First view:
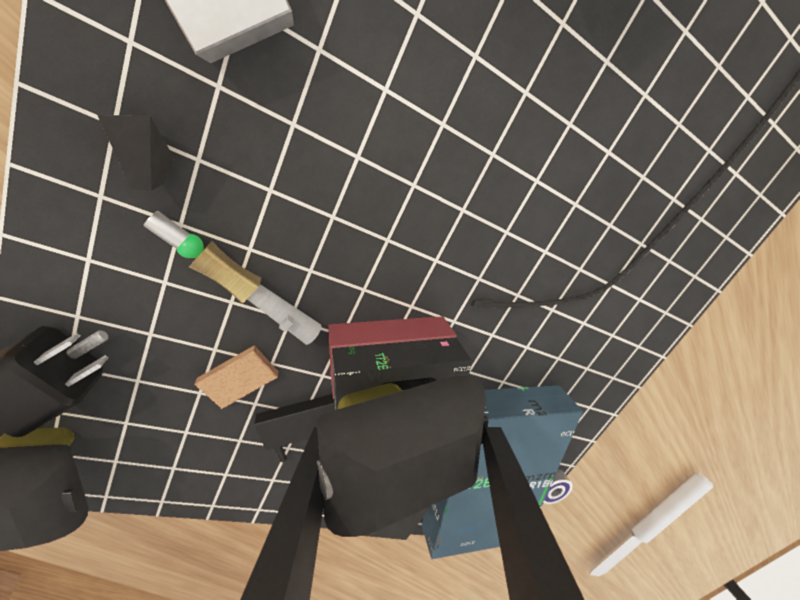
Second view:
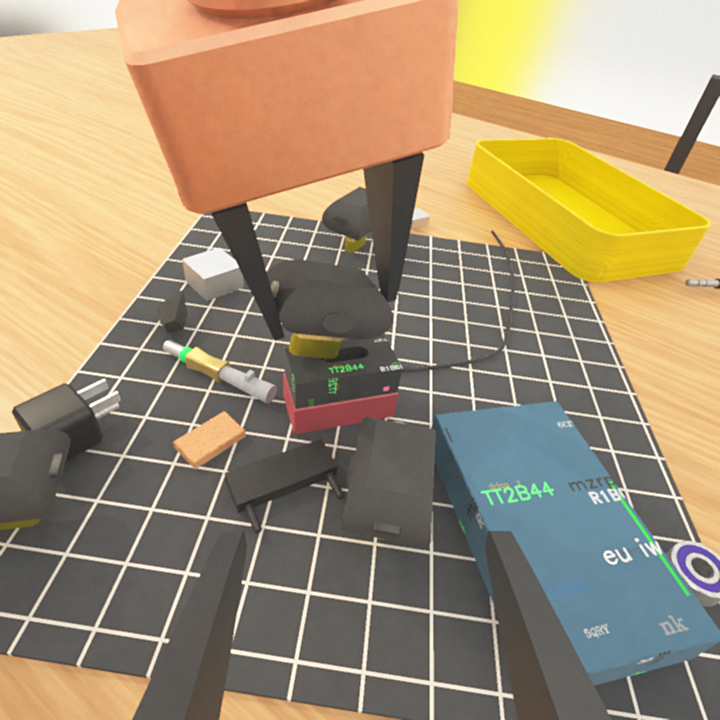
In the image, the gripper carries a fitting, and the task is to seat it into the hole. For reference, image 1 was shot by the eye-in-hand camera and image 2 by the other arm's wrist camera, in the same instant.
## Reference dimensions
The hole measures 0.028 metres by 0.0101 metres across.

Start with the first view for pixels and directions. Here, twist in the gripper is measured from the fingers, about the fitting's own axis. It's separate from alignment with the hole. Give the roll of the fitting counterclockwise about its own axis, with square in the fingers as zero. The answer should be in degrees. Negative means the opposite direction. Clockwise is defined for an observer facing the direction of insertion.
-1
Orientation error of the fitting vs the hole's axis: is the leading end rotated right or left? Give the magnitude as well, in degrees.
Left, 16°
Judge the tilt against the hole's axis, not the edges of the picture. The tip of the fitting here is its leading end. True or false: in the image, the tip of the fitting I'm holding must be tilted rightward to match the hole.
True
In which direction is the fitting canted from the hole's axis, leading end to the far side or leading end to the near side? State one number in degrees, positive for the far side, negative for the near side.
+3
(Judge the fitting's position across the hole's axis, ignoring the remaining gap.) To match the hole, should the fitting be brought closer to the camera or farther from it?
Farther
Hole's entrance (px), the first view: (408, 389)
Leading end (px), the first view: (368, 398)
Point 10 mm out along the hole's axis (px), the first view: (414, 405)
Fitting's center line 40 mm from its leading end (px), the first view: (417, 464)
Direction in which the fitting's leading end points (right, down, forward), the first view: [-0.46, -0.30, 0.83]
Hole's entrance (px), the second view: (344, 354)
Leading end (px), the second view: (312, 352)
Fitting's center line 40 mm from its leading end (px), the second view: (332, 286)
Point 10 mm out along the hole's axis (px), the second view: (345, 340)
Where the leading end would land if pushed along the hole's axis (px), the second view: (312, 357)
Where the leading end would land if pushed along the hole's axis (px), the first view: (367, 392)
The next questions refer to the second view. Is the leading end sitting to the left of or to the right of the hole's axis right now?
Left
